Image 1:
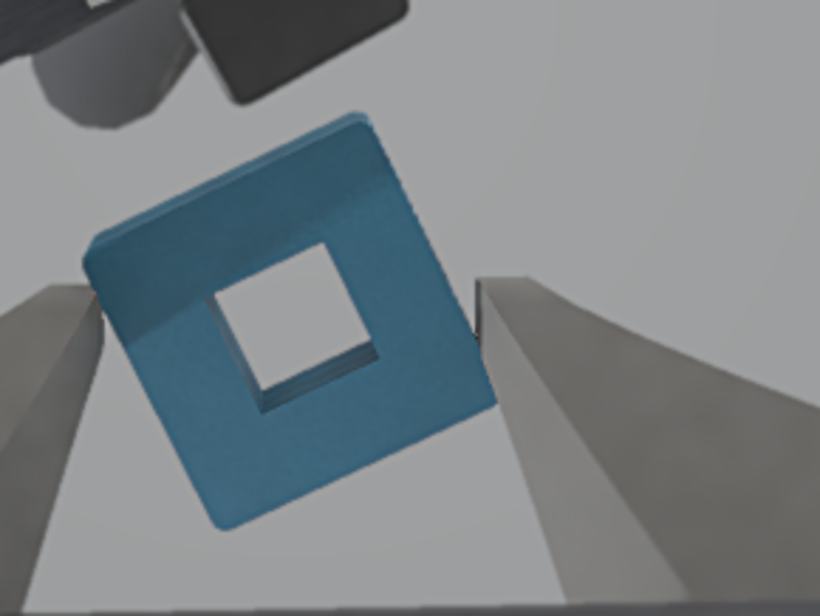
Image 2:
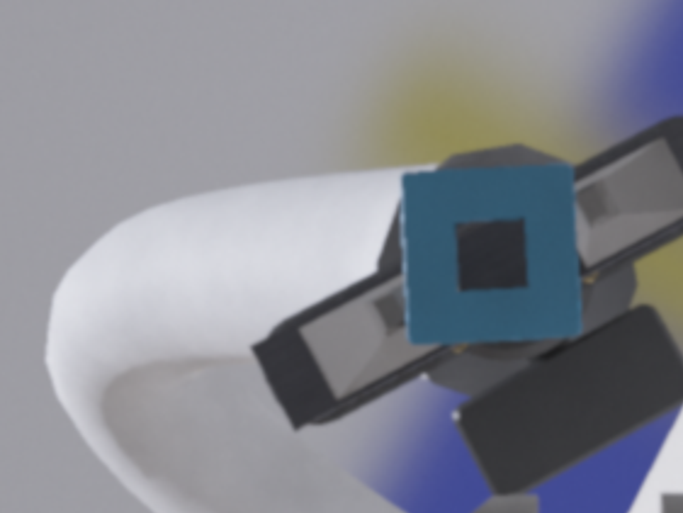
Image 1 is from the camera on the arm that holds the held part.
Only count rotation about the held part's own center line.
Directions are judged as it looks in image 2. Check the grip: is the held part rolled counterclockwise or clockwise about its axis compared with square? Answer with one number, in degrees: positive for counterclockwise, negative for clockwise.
-25.0
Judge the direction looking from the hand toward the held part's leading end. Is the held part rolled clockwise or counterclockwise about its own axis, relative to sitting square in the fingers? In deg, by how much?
25.0 degrees counterclockwise
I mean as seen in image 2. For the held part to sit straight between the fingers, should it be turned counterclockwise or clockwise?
counterclockwise
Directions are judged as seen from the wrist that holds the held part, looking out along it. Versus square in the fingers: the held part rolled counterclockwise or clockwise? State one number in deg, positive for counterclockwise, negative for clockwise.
25.0
